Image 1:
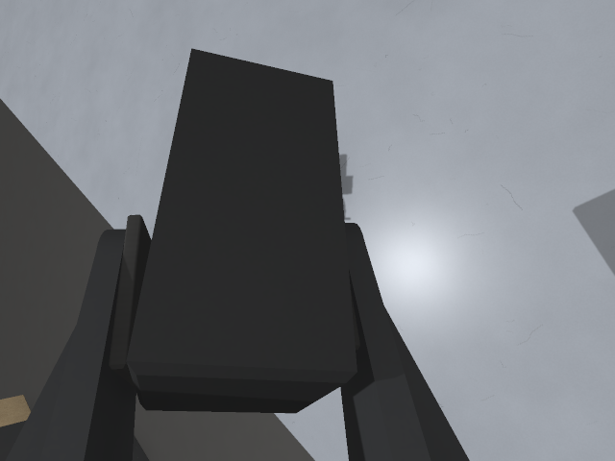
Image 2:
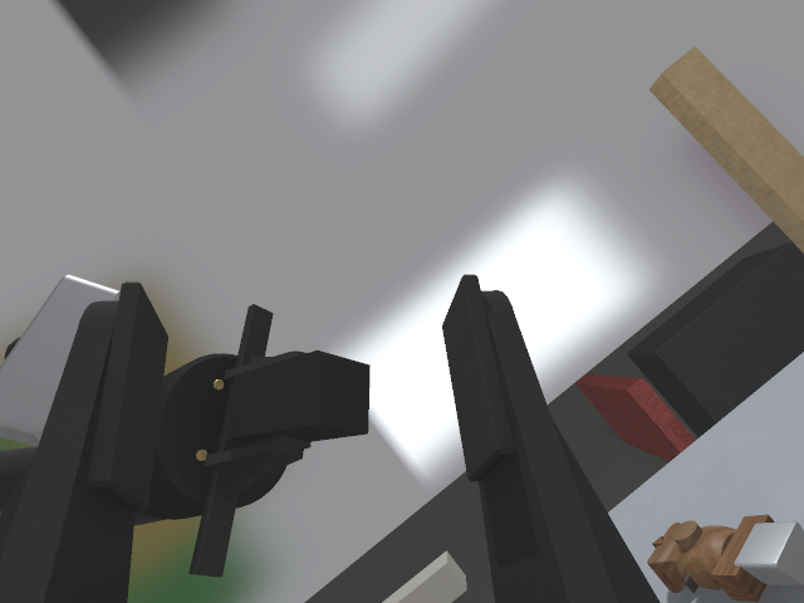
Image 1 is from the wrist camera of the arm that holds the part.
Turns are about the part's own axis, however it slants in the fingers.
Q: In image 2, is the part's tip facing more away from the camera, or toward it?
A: toward

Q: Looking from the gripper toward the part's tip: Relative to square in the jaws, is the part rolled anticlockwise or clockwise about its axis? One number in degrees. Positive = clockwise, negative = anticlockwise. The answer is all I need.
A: 9

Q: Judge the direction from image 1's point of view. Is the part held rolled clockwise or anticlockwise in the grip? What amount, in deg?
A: clockwise, 9°
